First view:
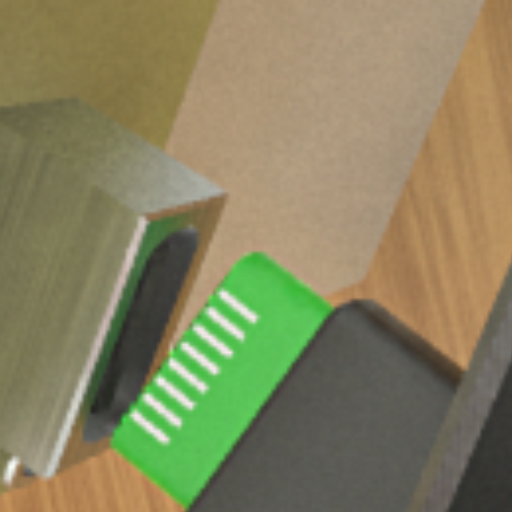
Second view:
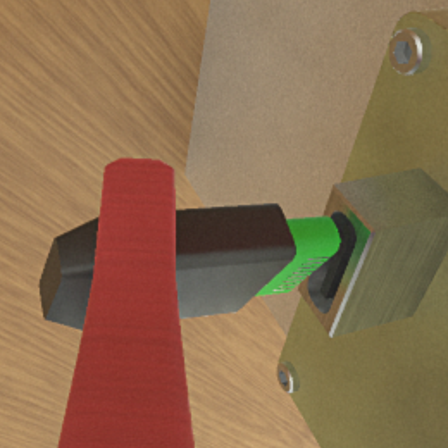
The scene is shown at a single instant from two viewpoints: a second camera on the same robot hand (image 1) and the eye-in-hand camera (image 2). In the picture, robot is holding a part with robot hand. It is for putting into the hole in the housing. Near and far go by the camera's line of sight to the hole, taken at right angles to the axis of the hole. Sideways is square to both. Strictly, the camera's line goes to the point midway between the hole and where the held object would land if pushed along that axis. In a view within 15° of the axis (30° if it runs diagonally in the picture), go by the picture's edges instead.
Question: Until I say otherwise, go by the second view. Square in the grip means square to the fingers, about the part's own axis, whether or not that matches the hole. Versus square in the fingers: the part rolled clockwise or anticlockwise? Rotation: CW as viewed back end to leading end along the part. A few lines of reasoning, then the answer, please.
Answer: Across its leading end, its midline runs from (299, 239) to (312, 272)
Square in the fingers, that would run from (297, 241) to (314, 270)
So it's rolled about 12° clockwise
=> clockwise
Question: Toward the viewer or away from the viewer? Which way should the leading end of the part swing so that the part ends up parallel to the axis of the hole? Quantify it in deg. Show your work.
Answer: If it were straight, the part would be seen about 60° from end-on
It's seen about 56° from end-on
Its back end leans 60 - 56 = 4° toward the viewer, so its leading end points away from the viewer
=> toward, 4 degrees
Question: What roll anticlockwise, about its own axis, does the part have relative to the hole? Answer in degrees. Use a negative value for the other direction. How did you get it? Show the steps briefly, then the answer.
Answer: Across its leading end, its midline runs from (299, 239) to (312, 272)
Matched to the hole, that would run from (297, 243) to (315, 269)
So it's rolled about 19° clockwise
=> -19
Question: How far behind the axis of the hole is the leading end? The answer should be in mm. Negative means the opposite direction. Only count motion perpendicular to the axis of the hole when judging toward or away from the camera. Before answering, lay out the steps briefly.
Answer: The second view: leading end at (306, 256), hole at (330, 264)
The first view: leading end at (187, 348), hole at (140, 337)
Let g be the gap along the axis, d the offset away from the second view's camera, and s the offset downward in the second view
s ≈ -2.0 mm
In the second view it looks 3.0 mm out along the axis: 0.85 g + 0.53 d + 0.01 s = 3.0
In the first view it looks -1.3 mm across the axis (down is positive): -1.0 d - 0.06 s = -1.3
Solving: g = 2.7 mm, d = 1.4 mm
=> +1.4
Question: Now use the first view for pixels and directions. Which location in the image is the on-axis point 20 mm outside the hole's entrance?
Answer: (350, 481)
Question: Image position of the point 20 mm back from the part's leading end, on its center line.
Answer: (388, 510)
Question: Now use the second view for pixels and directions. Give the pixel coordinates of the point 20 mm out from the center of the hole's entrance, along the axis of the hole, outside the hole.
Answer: (209, 291)
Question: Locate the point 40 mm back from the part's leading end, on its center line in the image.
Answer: (50, 280)
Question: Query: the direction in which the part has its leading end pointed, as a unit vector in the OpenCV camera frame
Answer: [0.95, -0.03, 0.30]
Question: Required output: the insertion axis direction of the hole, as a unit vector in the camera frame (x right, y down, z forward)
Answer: [0.95, -0.15, 0.26]
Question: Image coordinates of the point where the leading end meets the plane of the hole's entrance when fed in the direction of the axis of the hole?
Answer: (321, 252)
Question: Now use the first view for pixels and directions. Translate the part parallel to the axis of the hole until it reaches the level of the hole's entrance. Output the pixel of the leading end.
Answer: (160, 330)
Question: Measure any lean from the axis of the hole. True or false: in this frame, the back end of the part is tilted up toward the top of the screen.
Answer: False
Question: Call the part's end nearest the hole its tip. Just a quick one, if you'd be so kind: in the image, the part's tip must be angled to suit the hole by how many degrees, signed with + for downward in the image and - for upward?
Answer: +4°
